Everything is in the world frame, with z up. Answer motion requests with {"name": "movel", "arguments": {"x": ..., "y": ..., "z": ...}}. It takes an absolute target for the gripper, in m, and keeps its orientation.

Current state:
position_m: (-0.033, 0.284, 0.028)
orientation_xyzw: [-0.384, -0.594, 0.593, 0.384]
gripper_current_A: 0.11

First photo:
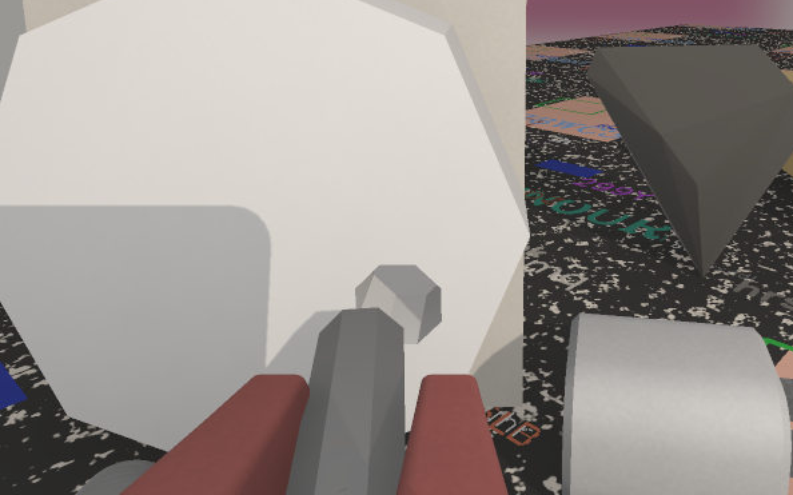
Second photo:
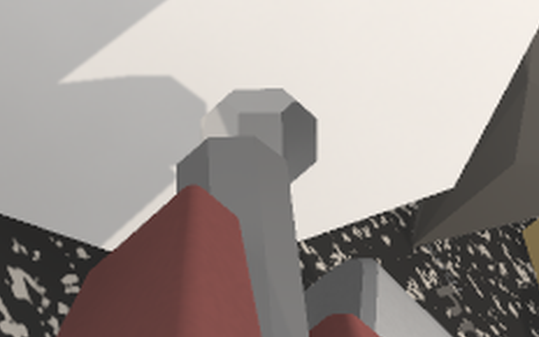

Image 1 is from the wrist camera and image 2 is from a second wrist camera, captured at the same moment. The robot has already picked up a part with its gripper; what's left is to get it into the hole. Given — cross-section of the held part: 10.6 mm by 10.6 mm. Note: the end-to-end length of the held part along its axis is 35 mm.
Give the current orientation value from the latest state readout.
[-0.384, -0.594, 0.593, 0.384]
